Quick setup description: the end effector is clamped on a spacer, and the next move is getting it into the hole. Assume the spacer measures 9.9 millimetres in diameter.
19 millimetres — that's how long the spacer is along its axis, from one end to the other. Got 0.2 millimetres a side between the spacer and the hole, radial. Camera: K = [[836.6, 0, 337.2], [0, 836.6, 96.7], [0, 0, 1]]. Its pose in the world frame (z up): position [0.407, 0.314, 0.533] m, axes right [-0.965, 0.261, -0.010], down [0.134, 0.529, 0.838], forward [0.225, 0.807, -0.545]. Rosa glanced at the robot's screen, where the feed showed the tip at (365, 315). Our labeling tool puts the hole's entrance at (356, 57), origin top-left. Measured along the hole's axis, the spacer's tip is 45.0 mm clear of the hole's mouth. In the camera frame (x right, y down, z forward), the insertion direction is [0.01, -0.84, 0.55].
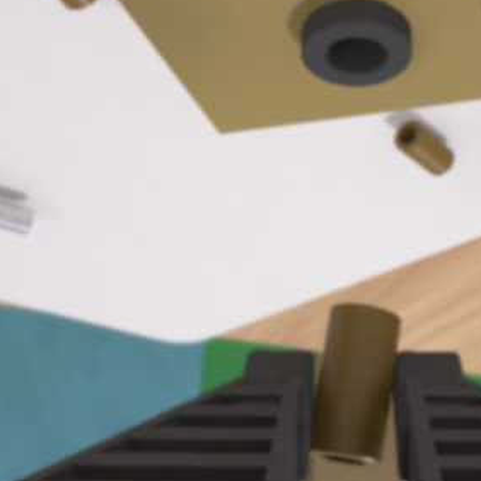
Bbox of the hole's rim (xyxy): [326, 38, 387, 74]
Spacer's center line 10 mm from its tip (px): (354, 389)
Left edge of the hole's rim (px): (325, 57)
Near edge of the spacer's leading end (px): (365, 304)
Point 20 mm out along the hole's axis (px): (356, 161)
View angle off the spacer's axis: 73.7 deg
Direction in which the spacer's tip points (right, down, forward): [0.17, -0.85, 0.51]
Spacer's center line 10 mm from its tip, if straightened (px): (366, 390)
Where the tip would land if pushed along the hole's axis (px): (363, 51)
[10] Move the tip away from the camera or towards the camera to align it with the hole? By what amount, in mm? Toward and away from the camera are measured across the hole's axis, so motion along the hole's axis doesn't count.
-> 1.7 mm away
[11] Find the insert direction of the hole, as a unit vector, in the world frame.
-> [0.00, 0.00, -1.00]
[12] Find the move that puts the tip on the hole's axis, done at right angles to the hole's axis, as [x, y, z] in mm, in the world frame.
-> [1.6, 1.3, 0.0]
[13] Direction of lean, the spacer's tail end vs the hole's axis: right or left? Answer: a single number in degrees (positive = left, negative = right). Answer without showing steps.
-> +9.2
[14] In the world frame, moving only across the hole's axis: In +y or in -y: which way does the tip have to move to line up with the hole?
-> +y
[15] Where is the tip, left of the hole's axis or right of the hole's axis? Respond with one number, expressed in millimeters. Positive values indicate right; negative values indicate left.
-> +1.2
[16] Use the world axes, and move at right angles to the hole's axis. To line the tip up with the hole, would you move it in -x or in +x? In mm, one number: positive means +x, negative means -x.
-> +1.6
